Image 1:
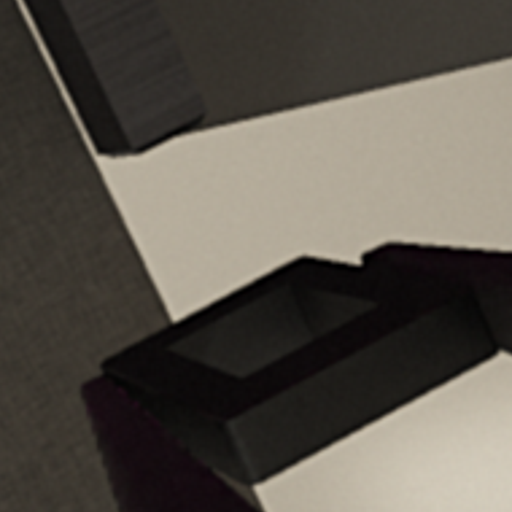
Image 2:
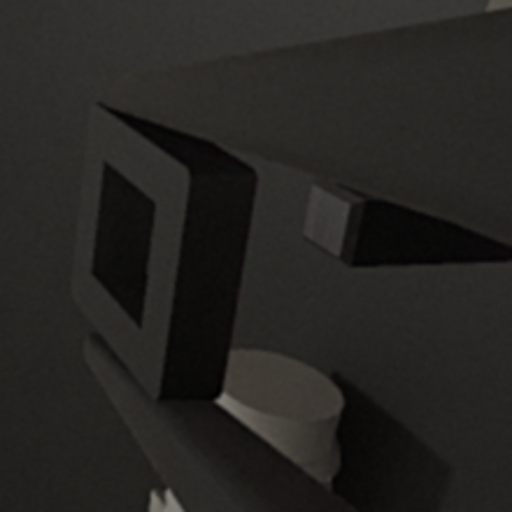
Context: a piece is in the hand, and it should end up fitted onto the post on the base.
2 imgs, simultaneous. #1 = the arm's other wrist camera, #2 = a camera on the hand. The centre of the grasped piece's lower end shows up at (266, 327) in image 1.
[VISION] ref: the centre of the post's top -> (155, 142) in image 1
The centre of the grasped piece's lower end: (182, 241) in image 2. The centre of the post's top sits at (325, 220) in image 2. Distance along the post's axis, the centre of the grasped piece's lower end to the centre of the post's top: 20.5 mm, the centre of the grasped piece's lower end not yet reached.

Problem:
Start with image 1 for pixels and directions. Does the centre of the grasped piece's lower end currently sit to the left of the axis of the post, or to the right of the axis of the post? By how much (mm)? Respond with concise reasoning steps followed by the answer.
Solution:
Leading end at (266, 327), post at (155, 142)
Gap along the axis ≈ 20.5 mm
Pushed straight on, it lands at (176, 140)
Its miss has a component of 19.8 px to the right
Scale that way ≈ 10.75 px/mm
Offset = 19.8 / 10.75 = 1.8 mm
Final answer: 1.8 mm right
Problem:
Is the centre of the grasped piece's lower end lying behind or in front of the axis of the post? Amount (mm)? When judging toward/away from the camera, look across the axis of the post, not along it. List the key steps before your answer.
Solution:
Image 1: leading end at (266, 327), post at (155, 142)
Image 2: leading end at (182, 241), post at (325, 220)
Let g be the gap along the axis, d the offset away from image 1's camera, and s the offset to the right in image 1
s ≈ 1.8 mm
In image 1 it looks 21.0 mm out along the axis: 0.99 g - 0.14 d = 21.0
In image 2 it looks 13.9 mm out along the axis: 0.82 g + 0.58 d = 13.9
Solving: g = 20.5 mm, d = -5.0 mm
Final answer: 5.0 mm in front
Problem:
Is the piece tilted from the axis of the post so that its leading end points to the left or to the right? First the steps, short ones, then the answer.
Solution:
Leading end at (266, 327)
10 mm back along its center line: (305, 415)
If it were straight, that would be at (309, 417)
The difference has a component of 2.9 px to the left
At about 10.9 px/mm, that's 2.9 / 10.9 = 0.3 mm
Its rear end leans asin(0.3 / 10) = 2° that way, so its leading end points to the right
Final answer: Right
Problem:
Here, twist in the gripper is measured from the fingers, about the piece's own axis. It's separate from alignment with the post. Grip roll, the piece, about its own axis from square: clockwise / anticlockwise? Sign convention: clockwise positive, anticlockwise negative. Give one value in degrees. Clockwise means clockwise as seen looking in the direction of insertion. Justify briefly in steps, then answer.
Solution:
Across its leading end, its midline runs from (150, 389) to (381, 266)
Square in the fingers, that would run from (142, 384) to (392, 269)
So it's rolled about 8° clockwise
Final answer: 8
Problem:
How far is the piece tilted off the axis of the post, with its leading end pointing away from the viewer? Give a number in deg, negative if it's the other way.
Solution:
-4
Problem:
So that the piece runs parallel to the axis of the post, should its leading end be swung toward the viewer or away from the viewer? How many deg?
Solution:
4° away
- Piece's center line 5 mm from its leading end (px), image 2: (138, 241)
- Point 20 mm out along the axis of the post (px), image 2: (162, 225)
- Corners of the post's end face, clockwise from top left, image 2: (312, 184), (350, 204), (338, 257), (302, 234)
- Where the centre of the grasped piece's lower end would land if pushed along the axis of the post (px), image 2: (356, 235)
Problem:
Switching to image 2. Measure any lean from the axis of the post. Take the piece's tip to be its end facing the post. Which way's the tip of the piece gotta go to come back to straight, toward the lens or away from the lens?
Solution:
Away
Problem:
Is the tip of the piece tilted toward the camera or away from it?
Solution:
toward
